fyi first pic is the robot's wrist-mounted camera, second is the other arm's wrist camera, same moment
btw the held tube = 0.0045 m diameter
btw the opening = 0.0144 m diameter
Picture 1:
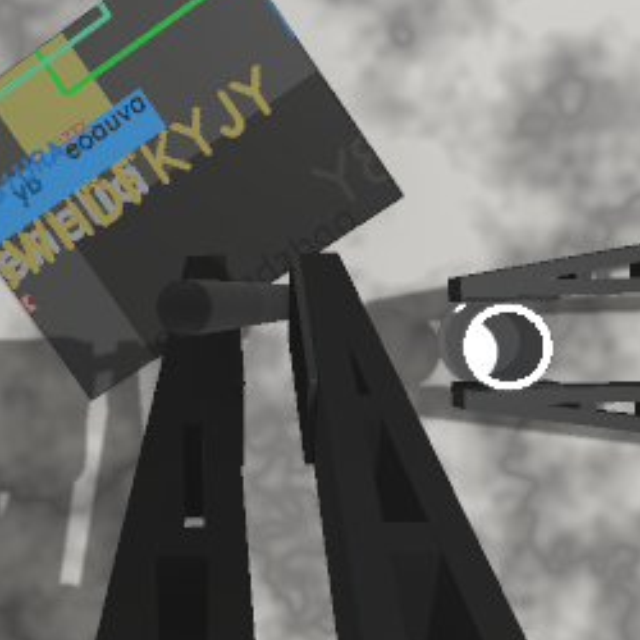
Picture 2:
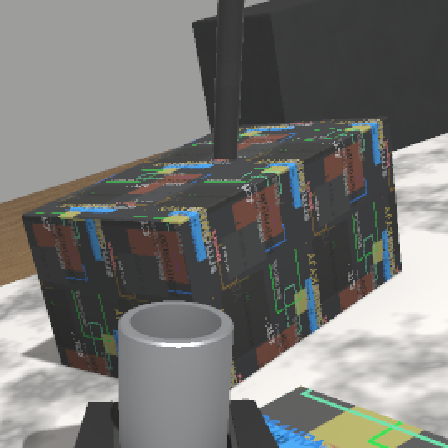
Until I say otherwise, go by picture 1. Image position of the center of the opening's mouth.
(507, 346)
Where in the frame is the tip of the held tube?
(347, 298)
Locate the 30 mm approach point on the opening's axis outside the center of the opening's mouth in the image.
(533, 354)
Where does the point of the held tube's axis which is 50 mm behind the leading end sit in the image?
(321, 300)
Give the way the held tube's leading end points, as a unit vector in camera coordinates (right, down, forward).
[0.23, 0.03, 0.97]
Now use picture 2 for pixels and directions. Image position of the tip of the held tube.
(225, 159)
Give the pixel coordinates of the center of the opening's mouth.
(175, 321)
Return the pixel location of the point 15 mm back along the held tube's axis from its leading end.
(228, 70)
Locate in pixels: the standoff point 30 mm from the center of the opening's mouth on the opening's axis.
(180, 125)
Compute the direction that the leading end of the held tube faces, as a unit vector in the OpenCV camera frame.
[0.01, 0.93, 0.36]
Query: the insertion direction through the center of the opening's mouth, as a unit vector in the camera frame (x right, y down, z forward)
[0.02, 0.89, 0.46]
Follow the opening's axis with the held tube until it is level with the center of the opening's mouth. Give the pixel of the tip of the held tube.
(220, 254)
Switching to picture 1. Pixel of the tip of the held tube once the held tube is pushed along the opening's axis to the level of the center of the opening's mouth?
(344, 298)
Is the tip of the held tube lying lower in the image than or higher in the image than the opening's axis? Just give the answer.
Higher
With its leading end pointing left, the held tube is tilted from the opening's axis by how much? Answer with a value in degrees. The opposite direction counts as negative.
-7
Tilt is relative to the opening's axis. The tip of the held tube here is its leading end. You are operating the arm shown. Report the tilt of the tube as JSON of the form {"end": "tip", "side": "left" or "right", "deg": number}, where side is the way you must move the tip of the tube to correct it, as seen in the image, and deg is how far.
{"end": "tip", "side": "left", "deg": 7}
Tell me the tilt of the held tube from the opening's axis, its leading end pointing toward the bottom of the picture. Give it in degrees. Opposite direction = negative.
0
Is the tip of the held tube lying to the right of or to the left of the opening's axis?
Left
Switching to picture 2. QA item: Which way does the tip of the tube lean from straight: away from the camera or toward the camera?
The tip leans 7° toward the camera.
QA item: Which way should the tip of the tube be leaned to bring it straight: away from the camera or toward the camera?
The tip should be leaned 7° away from the camera.
